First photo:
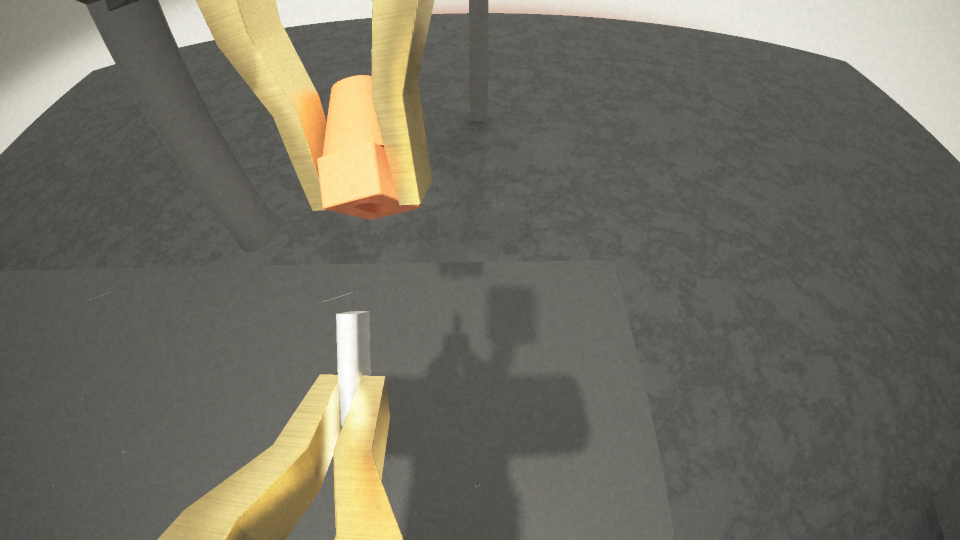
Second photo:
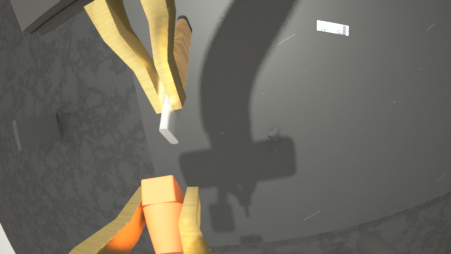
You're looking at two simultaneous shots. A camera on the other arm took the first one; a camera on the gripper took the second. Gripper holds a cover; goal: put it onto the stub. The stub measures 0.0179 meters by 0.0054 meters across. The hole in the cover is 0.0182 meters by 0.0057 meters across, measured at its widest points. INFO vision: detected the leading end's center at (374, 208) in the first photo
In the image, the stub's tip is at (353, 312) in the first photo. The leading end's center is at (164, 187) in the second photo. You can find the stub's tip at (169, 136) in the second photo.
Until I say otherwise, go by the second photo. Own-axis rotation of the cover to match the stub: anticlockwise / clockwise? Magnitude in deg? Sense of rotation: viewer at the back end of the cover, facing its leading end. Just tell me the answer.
13° anticlockwise

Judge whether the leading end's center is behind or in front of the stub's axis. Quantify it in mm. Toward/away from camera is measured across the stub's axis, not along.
7.7 mm behind

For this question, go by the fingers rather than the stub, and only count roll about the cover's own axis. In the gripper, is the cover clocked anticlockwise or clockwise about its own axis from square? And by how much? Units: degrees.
0°

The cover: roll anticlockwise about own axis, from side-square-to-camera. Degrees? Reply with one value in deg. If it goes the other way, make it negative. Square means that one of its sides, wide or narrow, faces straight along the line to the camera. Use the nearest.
13

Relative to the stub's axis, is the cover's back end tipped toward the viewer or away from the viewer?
toward

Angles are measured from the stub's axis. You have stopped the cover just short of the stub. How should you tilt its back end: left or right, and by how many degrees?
Left, 8°
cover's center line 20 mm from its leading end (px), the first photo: (365, 139)
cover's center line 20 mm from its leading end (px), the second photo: (167, 223)
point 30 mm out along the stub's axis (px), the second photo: (165, 187)
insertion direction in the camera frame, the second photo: [-0.04, -0.84, 0.54]
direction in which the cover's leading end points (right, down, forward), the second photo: [-0.20, -0.80, 0.57]
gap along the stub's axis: 27.9 mm
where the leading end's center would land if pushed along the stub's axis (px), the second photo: (167, 142)
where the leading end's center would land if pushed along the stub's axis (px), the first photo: (374, 311)

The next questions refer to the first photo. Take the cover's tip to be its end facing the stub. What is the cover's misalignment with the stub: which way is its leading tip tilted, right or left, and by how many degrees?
Right, 9 degrees
